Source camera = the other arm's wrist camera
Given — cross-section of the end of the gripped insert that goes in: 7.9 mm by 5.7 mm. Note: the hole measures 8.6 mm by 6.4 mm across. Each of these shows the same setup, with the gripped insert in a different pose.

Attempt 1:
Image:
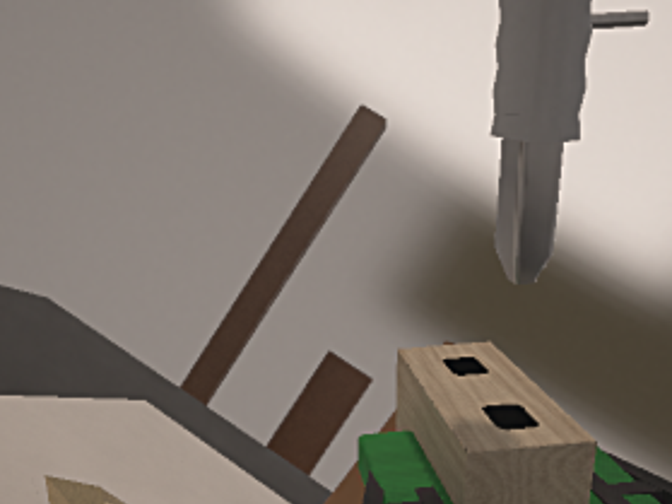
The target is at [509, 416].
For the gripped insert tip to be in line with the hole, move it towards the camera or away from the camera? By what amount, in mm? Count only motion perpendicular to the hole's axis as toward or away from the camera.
0.0 mm
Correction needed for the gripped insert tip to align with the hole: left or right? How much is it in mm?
0.0 mm
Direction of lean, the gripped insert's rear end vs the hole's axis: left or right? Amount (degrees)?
0°
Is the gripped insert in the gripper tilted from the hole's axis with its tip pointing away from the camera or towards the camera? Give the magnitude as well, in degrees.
0°
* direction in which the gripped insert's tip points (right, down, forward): [0.06, 0.92, 0.39]

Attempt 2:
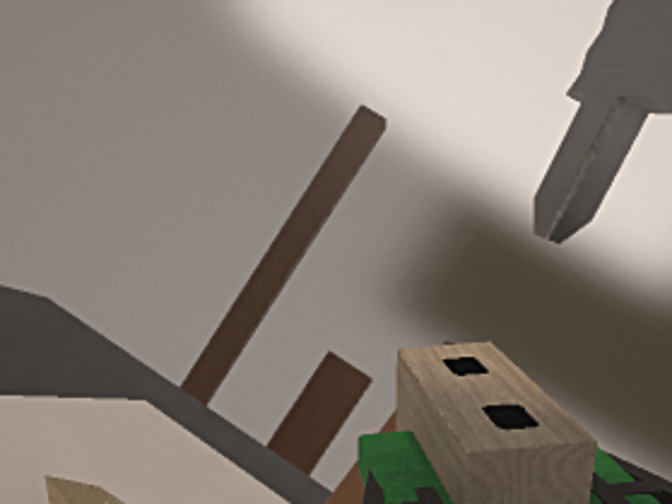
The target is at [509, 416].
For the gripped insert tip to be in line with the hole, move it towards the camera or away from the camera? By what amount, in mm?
towards, 3.1 mm
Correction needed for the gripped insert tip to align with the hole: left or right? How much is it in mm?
left, 2.9 mm
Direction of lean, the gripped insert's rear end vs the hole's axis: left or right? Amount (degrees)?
right, 22°
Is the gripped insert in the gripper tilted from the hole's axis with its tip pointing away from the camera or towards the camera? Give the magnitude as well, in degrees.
towards, 12°
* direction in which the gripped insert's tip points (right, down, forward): [-0.37, 0.88, 0.31]

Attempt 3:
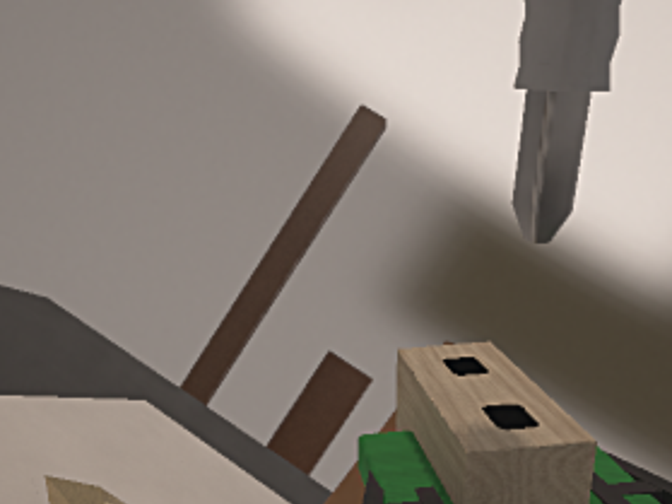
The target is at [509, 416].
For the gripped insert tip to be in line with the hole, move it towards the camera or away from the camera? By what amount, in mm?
towards, 0.7 mm
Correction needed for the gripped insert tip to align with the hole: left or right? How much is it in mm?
left, 1.6 mm
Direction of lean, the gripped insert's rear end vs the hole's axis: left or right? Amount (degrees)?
right, 3°
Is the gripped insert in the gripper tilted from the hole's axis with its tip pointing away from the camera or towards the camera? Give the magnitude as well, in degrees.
away, 1°
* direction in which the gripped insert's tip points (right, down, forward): [0.01, 0.91, 0.42]

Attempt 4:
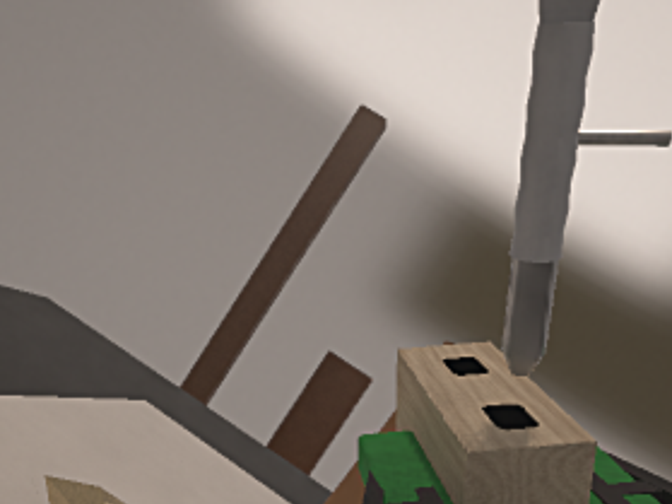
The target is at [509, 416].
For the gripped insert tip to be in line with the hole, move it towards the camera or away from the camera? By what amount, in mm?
away, 1.9 mm
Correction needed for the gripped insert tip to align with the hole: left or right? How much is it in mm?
left, 1.0 mm
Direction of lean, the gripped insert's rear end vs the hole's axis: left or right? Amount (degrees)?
right, 2°
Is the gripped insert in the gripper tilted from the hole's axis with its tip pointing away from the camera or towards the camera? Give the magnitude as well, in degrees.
away, 4°
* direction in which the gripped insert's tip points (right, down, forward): [0.04, 0.89, 0.46]

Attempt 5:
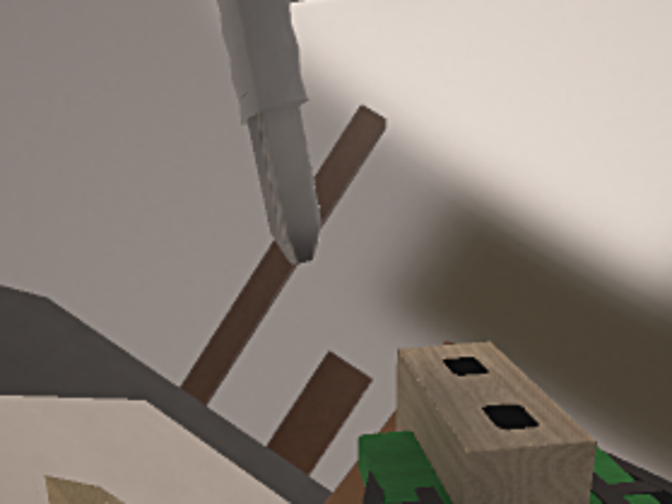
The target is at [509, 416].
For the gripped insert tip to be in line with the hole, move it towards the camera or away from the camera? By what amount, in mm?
away, 8.4 mm
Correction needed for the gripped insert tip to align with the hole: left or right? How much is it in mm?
right, 29.0 mm
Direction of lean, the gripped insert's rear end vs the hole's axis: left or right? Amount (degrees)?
left, 10°
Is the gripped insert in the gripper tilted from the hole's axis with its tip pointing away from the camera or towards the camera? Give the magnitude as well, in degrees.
towards, 6°
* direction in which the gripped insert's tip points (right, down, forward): [0.21, 0.94, 0.27]

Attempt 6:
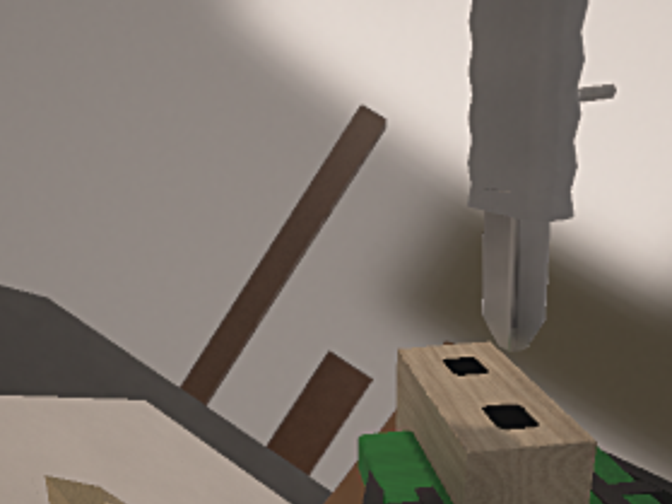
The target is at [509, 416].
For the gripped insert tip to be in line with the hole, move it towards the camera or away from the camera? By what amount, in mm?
away, 3.4 mm
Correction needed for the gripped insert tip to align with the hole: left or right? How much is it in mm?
right, 0.5 mm
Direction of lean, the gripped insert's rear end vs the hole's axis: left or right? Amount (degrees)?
left, 2°
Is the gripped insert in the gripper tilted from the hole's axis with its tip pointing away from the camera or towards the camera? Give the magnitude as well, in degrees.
away, 1°
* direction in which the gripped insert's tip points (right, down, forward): [0.10, 0.91, 0.40]

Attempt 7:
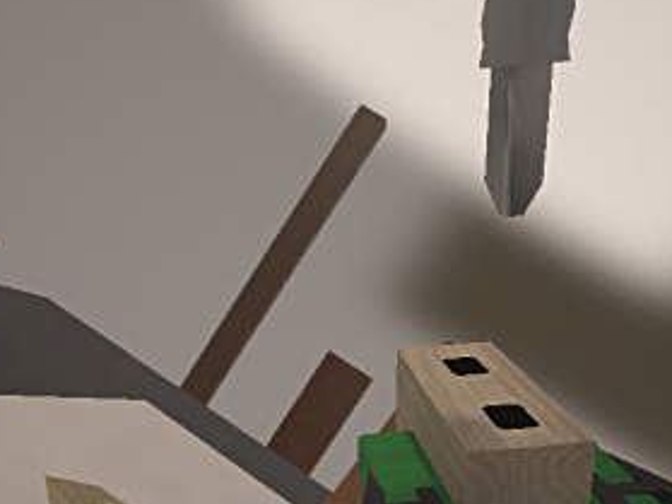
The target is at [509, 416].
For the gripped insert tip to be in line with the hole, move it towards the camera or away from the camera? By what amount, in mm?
towards, 3.3 mm
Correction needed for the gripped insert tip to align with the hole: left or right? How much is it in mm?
right, 2.0 mm
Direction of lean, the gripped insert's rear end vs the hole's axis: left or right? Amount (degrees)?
0°
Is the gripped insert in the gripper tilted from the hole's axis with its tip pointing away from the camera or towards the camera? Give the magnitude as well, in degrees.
0°
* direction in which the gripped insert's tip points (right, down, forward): [0.06, 0.92, 0.39]

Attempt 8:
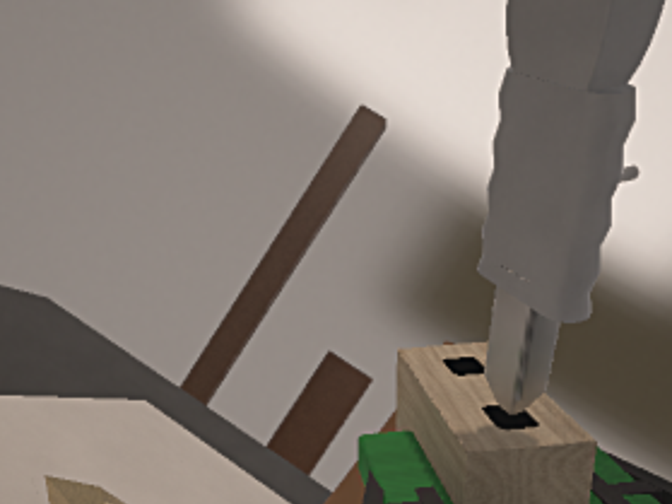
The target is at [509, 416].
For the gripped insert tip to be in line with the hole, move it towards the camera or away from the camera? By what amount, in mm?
away, 3.5 mm
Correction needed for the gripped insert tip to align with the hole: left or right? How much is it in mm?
0.0 mm
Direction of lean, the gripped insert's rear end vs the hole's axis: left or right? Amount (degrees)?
right, 4°
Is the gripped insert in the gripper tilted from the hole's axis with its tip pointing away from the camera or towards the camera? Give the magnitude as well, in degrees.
away, 11°
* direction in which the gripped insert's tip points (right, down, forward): [0.05, 0.82, 0.58]
